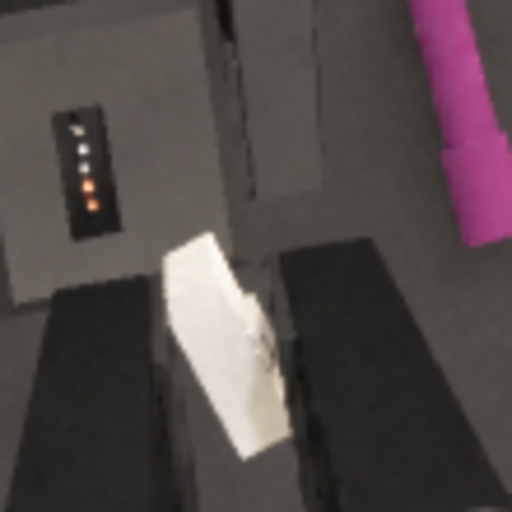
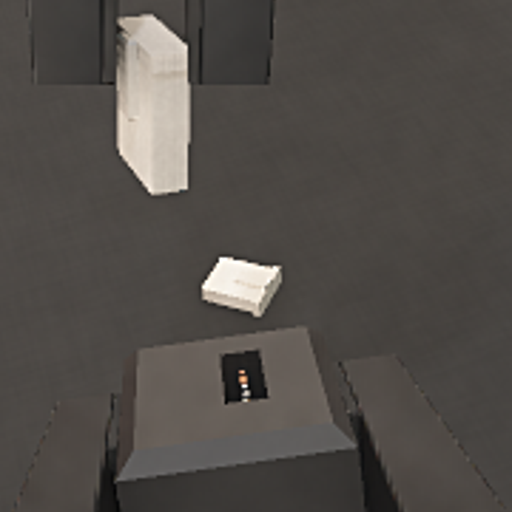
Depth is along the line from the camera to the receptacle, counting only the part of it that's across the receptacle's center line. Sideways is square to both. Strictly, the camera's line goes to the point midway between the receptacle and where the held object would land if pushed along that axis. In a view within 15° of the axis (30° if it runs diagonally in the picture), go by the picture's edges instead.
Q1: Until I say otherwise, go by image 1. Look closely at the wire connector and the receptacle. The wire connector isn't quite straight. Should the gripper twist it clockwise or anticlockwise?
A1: clockwise
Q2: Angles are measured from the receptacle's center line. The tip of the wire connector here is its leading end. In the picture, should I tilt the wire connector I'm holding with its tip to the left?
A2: Yes
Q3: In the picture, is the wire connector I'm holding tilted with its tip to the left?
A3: No
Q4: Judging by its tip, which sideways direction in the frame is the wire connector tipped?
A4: Right
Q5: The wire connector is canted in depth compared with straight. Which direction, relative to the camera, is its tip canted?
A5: Away from the camera
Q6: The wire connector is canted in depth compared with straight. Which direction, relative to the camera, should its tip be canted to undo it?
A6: Toward the camera
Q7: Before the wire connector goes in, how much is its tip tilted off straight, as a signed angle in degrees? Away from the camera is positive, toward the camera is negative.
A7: +10°
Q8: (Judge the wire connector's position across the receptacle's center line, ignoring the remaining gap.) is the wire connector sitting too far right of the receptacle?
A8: yes
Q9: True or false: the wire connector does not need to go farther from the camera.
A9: True
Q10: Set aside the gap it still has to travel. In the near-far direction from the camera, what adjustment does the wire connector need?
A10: Move it nearer the camera.
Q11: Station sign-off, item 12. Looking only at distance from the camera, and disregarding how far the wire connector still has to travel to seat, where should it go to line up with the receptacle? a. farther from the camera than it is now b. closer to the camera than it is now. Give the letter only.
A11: b
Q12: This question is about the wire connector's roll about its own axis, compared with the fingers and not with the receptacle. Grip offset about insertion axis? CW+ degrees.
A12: -18°
